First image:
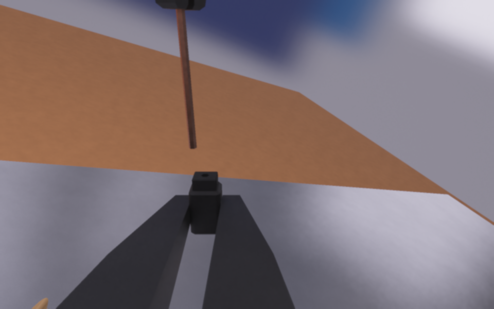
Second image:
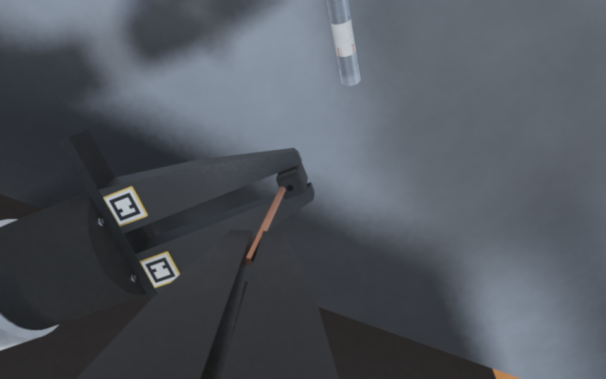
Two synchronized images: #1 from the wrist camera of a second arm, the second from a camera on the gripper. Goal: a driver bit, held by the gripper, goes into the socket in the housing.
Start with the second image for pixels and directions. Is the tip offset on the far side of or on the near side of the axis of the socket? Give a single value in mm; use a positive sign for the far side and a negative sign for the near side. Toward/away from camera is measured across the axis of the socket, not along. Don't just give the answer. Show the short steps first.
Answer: The second image: tip at (282, 189), socket at (290, 188)
The first image: tip at (192, 148), socket at (205, 175)
Let g be the gap along the axis, d the offset away from the second image's camera, and s the offset to the right in the second image
s ≈ -3.3 mm
In the second image it looks 1.4 mm out along the axis: 0.34 g + 0.94 d + 0.02 s = 1.4
In the first image it looks 10.7 mm out along the axis: 0.92 g - 0.27 d + 0.27 s = 10.7
Solving: g = 11.8 mm, d = -2.7 mm
Answer: -2.7
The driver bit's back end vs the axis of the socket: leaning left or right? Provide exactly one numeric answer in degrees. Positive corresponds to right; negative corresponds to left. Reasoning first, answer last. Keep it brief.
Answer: Tip at (282, 189)
50 mm back along its center line: (260, 235)
If it were straight, that would be at (268, 237)
The difference has a component of 8.0 px left
At about 2.86 px/mm, that's 8.0 / 2.86 = 2.8 mm
Its back end leans asin(2.8 / 50) = 3° that way, so its tip points right
Answer: -3
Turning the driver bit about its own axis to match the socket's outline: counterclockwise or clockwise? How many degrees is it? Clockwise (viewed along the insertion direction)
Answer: Unclear from this view: probably between 26° clockwise and 13° counterclockwise. A closer look or another angle would help.
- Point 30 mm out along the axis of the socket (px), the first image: (202, 100)
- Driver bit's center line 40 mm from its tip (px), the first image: (183, 40)
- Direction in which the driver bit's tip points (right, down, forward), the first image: [0.03, 0.92, 0.38]
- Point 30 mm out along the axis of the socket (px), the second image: (284, 212)
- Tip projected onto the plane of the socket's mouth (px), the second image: (284, 181)
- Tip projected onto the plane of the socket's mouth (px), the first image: (194, 176)
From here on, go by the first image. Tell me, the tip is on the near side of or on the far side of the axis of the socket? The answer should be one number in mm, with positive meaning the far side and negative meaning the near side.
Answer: -0.4
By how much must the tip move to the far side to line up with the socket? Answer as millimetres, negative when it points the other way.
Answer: 0.4
